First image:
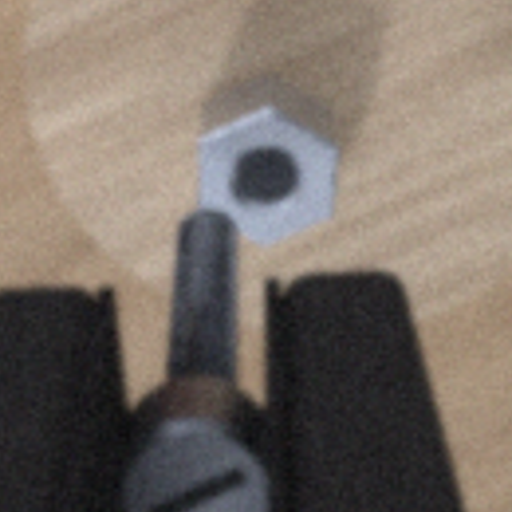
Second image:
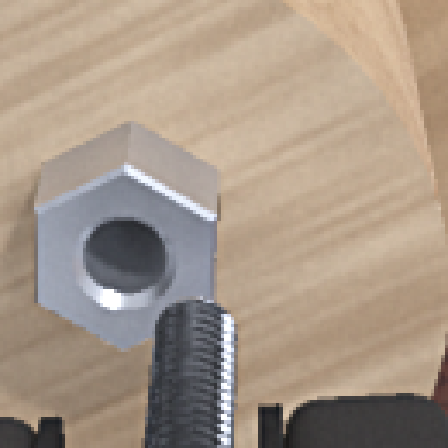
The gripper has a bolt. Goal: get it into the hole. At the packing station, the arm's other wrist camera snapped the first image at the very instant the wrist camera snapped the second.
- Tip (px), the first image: [208, 234]
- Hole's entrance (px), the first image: [267, 180]
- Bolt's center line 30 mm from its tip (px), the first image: [196, 489]
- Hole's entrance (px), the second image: [124, 262]
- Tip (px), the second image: [195, 330]
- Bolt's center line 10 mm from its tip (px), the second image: [189, 433]
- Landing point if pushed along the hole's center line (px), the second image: [199, 260]
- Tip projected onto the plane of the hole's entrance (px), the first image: [210, 181]
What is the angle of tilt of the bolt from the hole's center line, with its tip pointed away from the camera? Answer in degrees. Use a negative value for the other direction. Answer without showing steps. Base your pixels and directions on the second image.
-3
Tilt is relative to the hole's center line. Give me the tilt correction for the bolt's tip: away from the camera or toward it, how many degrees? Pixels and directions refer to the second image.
Away from the camera, 3°
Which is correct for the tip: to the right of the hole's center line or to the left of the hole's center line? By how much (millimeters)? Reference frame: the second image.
Right, 5.6 mm
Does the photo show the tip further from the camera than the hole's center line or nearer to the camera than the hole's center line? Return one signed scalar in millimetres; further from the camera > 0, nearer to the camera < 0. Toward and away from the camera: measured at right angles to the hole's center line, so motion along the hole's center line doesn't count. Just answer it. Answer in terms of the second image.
-0.7
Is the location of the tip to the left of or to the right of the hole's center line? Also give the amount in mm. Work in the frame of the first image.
Left, 5.7 mm
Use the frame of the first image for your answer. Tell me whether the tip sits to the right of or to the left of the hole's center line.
Left
